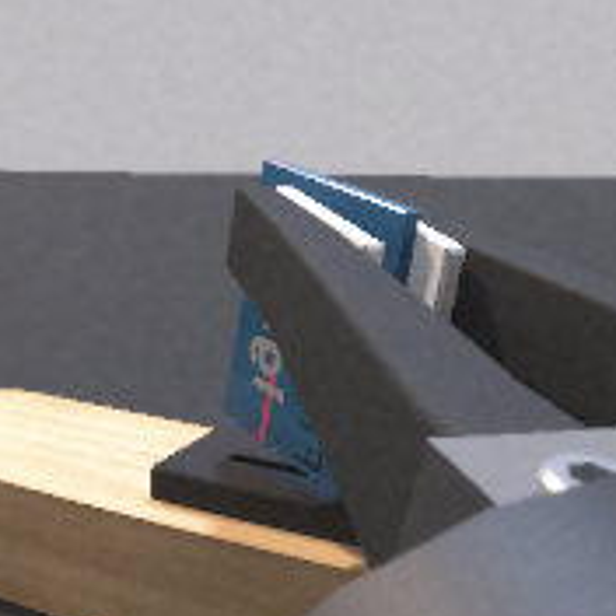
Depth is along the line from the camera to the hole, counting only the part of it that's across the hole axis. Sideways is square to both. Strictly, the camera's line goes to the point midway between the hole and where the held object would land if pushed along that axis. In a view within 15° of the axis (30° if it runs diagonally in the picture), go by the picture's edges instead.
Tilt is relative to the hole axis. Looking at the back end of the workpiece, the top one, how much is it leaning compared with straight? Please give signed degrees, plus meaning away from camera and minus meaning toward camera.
-3°

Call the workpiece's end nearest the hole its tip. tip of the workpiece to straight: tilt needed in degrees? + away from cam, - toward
-3°

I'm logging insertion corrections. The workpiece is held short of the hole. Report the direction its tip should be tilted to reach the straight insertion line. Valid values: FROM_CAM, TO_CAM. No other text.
TO_CAM

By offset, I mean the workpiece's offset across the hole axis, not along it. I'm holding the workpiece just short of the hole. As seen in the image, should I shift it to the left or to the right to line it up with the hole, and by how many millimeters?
To the right, 3.8 mm

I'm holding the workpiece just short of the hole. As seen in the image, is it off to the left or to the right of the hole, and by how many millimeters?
To the left, 3.8 mm

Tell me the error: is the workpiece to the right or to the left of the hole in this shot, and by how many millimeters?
To the left, 3.8 millimeters

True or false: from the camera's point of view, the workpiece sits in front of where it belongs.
True

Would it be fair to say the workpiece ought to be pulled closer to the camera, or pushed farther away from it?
pushed

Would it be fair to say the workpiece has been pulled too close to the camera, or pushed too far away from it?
pulled

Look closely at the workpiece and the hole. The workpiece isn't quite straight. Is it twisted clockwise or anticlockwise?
clockwise

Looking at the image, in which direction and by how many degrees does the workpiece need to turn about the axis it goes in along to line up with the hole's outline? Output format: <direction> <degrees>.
counterclockwise 25

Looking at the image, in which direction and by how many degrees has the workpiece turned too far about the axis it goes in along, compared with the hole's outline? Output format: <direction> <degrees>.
clockwise 25

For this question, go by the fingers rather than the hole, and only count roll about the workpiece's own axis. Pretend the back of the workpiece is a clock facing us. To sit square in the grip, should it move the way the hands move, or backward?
It should move the way the hands move, 16°.

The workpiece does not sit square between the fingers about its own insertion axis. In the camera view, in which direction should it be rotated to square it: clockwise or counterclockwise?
Clockwise

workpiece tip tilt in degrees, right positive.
-9

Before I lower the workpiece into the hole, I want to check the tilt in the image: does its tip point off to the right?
No
